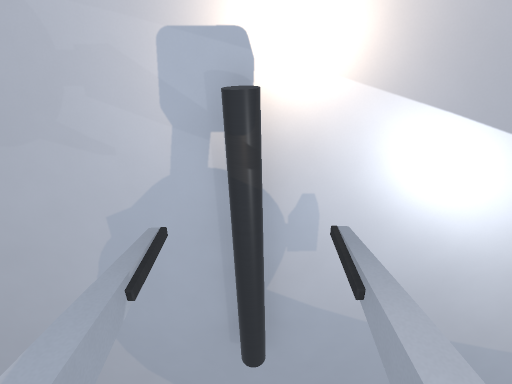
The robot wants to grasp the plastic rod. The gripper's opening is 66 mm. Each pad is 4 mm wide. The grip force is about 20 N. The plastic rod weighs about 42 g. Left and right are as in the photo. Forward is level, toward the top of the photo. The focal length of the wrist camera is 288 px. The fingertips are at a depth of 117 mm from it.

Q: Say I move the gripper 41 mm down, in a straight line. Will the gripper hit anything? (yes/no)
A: no

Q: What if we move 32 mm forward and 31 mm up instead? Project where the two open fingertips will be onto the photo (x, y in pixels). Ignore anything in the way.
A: [116, 192] and [371, 189]

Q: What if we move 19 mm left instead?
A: [121, 230] and [282, 229]

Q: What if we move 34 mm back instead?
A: [177, 293] and [321, 293]
